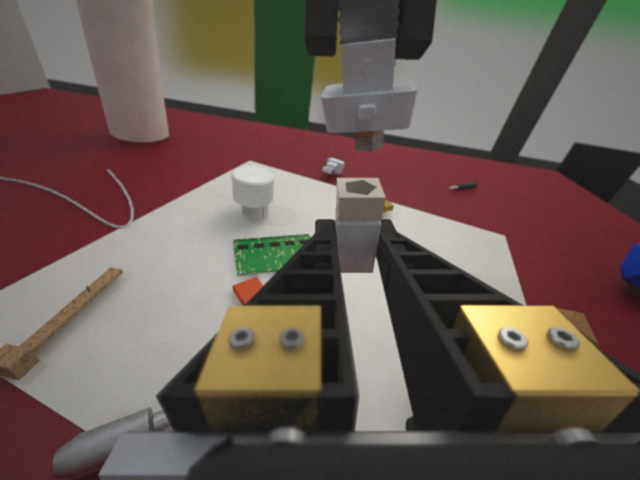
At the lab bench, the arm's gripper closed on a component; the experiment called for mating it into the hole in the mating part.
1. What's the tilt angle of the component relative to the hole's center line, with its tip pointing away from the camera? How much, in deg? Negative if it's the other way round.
2

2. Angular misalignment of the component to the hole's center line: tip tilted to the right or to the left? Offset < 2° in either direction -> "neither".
right

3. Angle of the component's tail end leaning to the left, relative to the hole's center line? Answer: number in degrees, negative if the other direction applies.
6

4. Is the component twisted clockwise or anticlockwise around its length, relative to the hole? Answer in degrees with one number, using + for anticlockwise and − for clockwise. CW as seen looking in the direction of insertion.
-8

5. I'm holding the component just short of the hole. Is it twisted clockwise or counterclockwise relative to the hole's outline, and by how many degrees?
Clockwise, 8 degrees.

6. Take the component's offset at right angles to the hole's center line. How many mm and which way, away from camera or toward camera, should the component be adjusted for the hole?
6.0 mm toward the camera.

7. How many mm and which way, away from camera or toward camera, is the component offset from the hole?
6.0 mm away from the camera.

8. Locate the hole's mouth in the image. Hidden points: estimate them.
[359, 187]

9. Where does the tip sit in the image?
[367, 147]

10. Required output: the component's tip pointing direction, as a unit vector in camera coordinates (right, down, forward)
[0.10, 0.77, 0.63]

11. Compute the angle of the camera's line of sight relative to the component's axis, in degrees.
69°

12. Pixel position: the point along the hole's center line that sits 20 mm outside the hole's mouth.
[366, 123]

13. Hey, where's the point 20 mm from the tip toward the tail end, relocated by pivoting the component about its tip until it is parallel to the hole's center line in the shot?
[375, 74]

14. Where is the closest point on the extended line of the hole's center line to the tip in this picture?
[363, 153]

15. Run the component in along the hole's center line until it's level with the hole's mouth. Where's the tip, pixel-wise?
[364, 179]
